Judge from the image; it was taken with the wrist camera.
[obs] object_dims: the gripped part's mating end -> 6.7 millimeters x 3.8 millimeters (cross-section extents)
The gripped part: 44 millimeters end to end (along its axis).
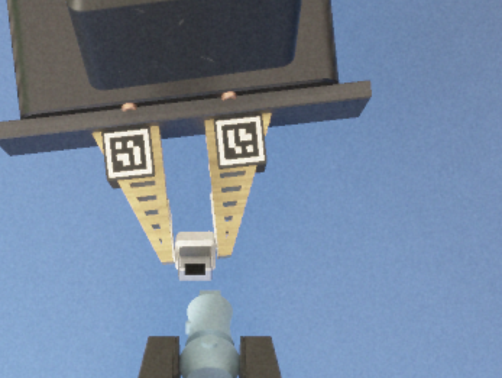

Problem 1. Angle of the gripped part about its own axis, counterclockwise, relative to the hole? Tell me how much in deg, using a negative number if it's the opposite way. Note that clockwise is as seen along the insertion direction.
-1

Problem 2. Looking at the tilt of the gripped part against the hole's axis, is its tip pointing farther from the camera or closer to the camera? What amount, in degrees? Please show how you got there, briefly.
If it were straight, the gripped part would be seen about 24° from end-on
It's seen about 30° from end-on
Its back end leans 30 - 24 = 6° farther from the camera, so its tip points closer to the camera
Final answer: Closer, 6 degrees

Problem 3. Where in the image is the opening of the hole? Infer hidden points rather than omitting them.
x=194, y=269

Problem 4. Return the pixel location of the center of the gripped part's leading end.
x=210, y=295

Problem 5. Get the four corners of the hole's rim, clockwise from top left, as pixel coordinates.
x=184, y=263, x=205, y=263, x=205, y=275, x=184, y=275

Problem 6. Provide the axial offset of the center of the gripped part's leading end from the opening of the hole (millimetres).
18.2 mm

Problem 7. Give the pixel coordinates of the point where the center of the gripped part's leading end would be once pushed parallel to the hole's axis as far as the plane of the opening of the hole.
x=210, y=273

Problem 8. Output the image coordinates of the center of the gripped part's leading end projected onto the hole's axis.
x=193, y=291
